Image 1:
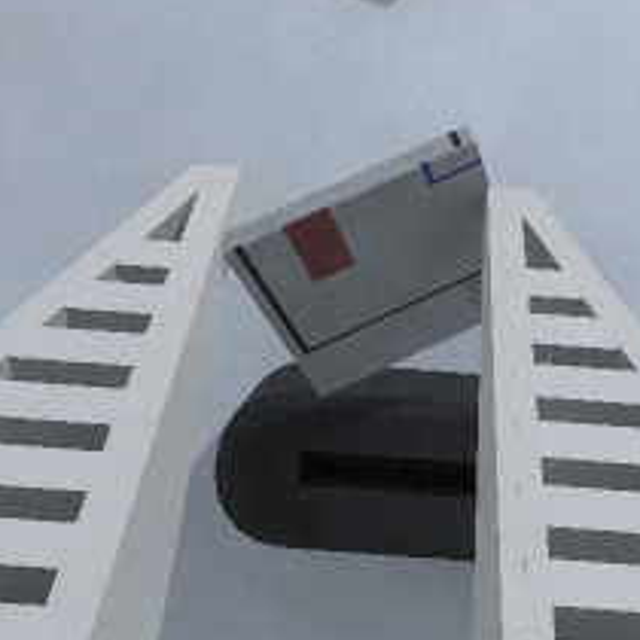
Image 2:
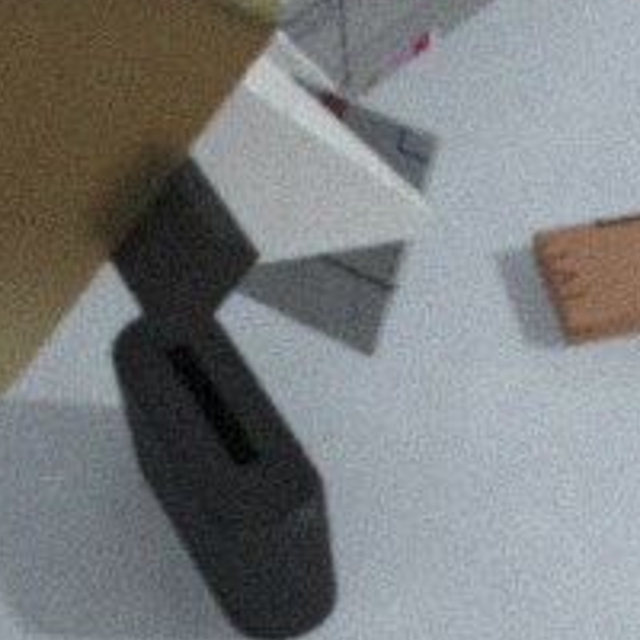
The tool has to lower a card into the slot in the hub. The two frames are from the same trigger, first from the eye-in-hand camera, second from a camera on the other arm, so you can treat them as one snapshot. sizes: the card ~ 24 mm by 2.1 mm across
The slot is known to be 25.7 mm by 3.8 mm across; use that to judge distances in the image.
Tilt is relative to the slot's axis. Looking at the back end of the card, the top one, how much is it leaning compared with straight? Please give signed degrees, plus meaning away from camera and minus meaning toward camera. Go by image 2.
+25°

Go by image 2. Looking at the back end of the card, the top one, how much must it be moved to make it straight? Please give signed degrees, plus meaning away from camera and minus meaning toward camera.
-25°

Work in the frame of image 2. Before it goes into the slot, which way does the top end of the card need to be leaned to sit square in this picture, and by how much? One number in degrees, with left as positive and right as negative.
23°

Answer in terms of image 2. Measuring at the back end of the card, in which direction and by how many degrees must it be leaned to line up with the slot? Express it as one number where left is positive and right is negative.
+23°

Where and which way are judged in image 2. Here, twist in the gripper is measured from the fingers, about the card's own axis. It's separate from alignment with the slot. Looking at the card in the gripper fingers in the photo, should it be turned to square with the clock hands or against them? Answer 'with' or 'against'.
with

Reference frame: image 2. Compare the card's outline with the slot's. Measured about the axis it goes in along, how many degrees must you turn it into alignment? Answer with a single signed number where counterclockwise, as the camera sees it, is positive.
-29 degrees

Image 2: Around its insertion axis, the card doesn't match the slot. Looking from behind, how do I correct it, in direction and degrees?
Clockwise by 29°

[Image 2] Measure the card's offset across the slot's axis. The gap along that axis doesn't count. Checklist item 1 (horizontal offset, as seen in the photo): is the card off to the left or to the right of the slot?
Right

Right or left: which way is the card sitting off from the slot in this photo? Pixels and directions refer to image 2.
right

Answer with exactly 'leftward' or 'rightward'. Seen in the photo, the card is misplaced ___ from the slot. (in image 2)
rightward

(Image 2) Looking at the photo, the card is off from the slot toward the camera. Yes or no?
No
